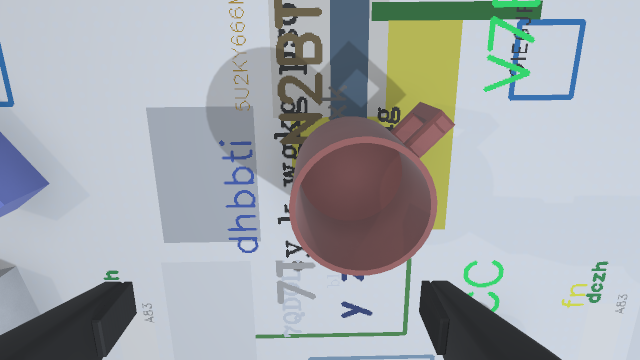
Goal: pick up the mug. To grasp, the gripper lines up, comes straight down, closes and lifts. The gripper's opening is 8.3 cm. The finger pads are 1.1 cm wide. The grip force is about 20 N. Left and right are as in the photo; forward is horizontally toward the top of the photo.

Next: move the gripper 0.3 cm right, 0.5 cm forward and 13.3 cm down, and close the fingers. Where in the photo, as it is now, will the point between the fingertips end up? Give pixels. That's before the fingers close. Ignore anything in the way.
[301, 165]

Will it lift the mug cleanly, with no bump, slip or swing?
Yes.

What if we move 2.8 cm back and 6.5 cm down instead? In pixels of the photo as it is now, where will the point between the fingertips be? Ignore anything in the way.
[291, 269]

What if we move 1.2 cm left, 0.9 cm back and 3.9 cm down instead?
[257, 259]

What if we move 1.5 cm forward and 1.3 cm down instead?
[280, 230]

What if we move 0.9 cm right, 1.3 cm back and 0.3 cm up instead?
[310, 339]

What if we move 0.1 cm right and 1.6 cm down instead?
[284, 268]

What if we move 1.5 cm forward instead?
[276, 250]

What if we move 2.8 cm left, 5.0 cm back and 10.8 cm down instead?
[248, 266]
